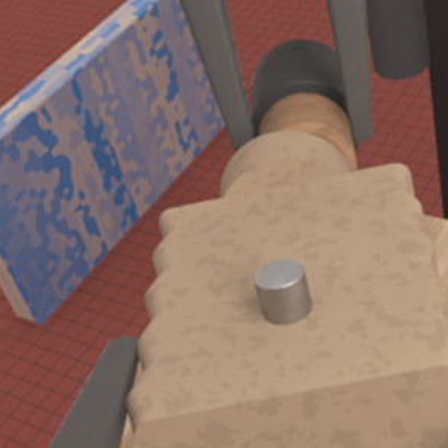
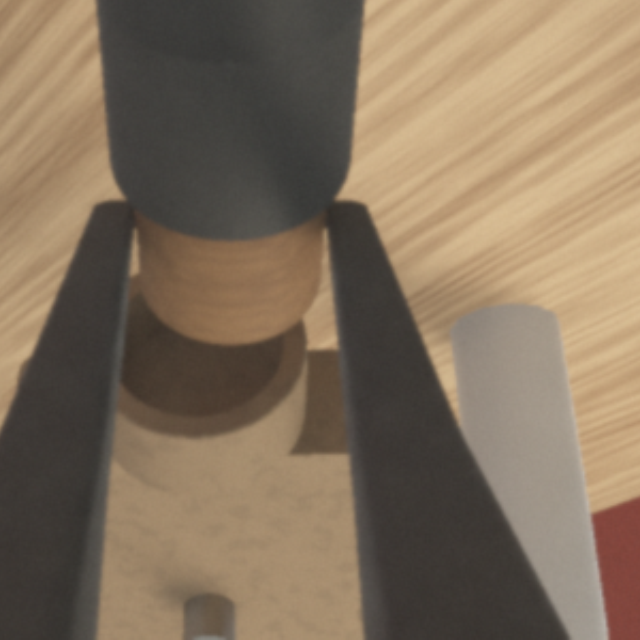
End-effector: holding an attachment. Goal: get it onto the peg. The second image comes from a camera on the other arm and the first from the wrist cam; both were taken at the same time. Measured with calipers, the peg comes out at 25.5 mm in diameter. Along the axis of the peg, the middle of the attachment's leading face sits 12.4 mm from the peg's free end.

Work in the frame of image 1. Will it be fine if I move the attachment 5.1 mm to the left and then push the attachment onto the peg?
No. That move goes the wrong way. Move the attachment 5.1 mm to the right. Then guide it straight on.
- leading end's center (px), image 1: (287, 192)
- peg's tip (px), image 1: (307, 171)
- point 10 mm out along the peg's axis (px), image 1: (308, 188)
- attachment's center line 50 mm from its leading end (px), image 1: (295, 305)
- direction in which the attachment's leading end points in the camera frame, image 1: [-0.05, -0.50, 0.86]
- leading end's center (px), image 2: (196, 341)
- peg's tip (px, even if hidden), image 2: (230, 280)
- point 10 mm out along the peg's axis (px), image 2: (230, 324)
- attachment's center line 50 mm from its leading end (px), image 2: (207, 514)
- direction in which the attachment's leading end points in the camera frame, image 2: [-0.02, -0.73, -0.69]
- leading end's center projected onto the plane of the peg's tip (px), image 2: (195, 286)
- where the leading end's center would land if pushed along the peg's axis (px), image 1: (287, 171)

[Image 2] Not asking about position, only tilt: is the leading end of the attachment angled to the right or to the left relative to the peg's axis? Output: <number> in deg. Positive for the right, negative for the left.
-1
